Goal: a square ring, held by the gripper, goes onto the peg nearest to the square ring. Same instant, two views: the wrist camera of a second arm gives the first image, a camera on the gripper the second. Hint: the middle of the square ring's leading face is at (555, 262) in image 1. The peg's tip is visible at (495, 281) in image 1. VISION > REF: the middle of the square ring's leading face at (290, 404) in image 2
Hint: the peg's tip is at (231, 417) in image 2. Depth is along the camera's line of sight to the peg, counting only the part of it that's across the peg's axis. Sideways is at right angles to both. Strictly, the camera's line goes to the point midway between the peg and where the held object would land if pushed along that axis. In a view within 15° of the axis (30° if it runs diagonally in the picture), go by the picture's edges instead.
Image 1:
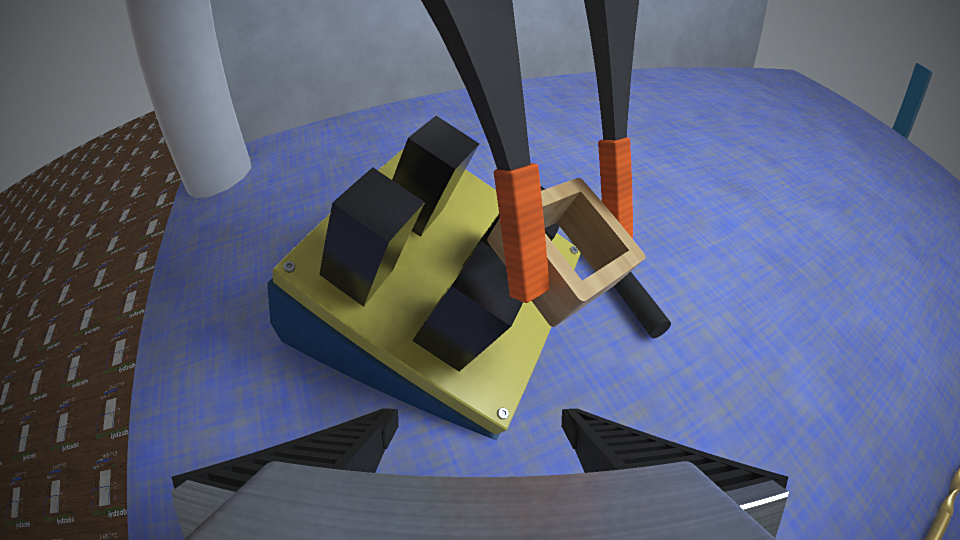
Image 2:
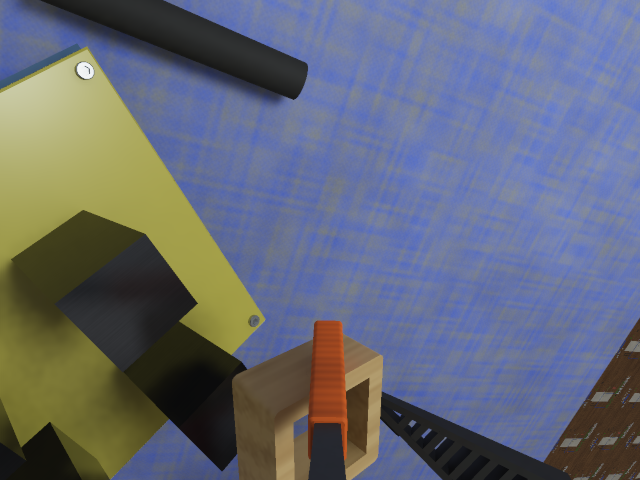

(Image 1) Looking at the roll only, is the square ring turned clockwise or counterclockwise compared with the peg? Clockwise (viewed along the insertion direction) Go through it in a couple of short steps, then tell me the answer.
Across its leading end, its midline runs from (523, 222) to (587, 304)
Matched to the peg, that would run from (510, 233) to (597, 290)
So it's rolled about 27° clockwise
=> Clockwise
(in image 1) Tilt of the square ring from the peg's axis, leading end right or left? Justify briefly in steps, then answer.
Leading end at (555, 262)
10 mm back along its center line: (569, 246)
If it were straight, that would be at (571, 246)
The difference has a component of 1.5 px left
At about 3.13 px/mm, that's 1.5 / 3.13 = 0.5 mm
Its tail end leans asin(0.5 / 10) = 3° that way, so its leading end points right
=> Right
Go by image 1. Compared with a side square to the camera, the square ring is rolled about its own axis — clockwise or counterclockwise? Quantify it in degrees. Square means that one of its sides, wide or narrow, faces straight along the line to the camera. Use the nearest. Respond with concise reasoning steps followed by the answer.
Across its leading end, its midline runs from (523, 222) to (587, 304)
Square to the camera, that would run from (515, 227) to (594, 297)
So it's rolled about 14° clockwise
=> Clockwise, 14°
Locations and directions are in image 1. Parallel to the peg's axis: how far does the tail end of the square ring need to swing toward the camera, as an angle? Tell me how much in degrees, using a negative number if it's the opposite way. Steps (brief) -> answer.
If it were straight, the square ring would be seen about 48° from end-on
It's seen about 44° from end-on
Its tail end leans 48 - 44 = 4° toward the camera, so its leading end points away from the camera
=> -4
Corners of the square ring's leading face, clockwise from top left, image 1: (484, 238), (556, 208), (616, 283), (551, 329)
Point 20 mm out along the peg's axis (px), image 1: (522, 251)
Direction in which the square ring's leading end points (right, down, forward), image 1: [-0.32, 0.50, 0.80]
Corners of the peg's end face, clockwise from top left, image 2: (241, 361), (276, 407), (222, 471), (178, 428)
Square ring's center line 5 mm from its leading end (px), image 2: (301, 413)
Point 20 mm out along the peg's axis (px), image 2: (271, 449)
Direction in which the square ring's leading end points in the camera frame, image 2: [-0.66, -0.24, 0.71]
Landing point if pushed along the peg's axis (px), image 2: (250, 377)
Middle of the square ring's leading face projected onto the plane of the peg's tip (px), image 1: (527, 290)
